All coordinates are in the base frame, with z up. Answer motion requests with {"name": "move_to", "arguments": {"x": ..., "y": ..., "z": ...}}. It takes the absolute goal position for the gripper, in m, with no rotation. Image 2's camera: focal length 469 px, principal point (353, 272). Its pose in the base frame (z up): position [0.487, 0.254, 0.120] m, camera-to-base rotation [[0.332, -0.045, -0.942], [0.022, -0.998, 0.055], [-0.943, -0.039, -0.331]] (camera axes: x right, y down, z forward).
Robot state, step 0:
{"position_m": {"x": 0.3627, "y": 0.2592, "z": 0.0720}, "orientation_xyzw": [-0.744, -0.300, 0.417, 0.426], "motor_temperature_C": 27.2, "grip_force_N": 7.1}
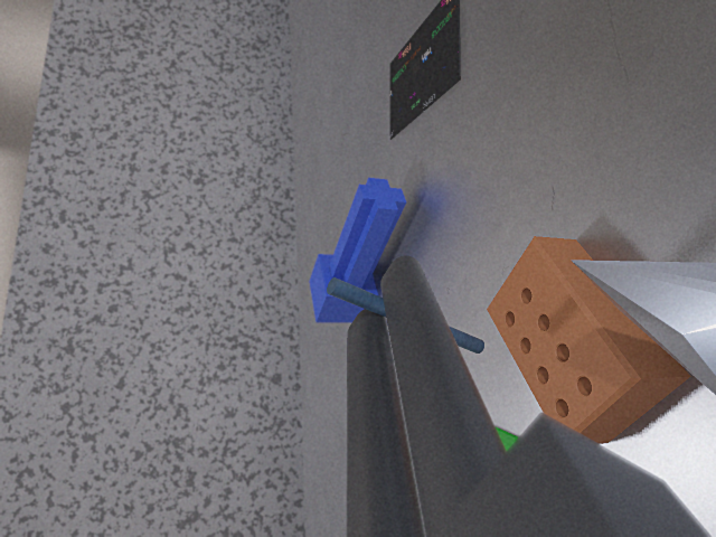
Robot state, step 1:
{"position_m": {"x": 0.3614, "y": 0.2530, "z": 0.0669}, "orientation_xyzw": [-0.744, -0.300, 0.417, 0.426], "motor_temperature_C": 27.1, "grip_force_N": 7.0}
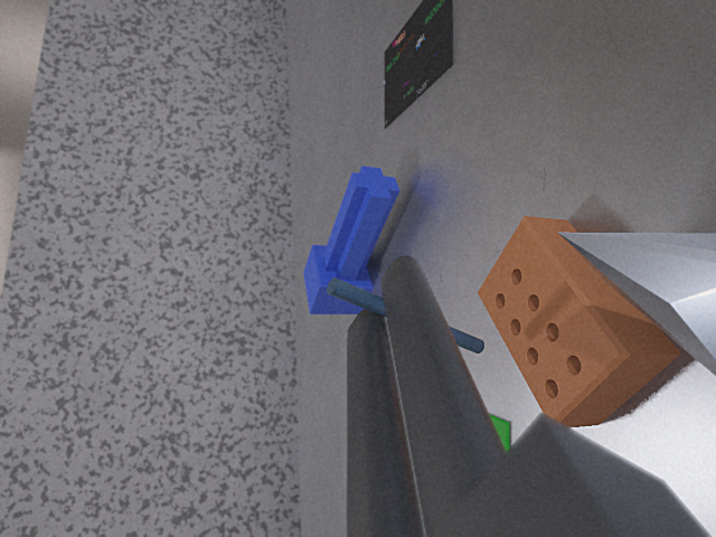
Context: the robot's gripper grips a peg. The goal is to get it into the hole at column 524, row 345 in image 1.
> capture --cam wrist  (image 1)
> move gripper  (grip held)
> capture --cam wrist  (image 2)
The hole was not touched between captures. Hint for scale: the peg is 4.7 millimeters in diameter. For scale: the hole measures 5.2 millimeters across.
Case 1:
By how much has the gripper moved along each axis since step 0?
{"x": -0.0013, "y": -0.0062, "z": -0.0051}
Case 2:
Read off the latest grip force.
7.0 N
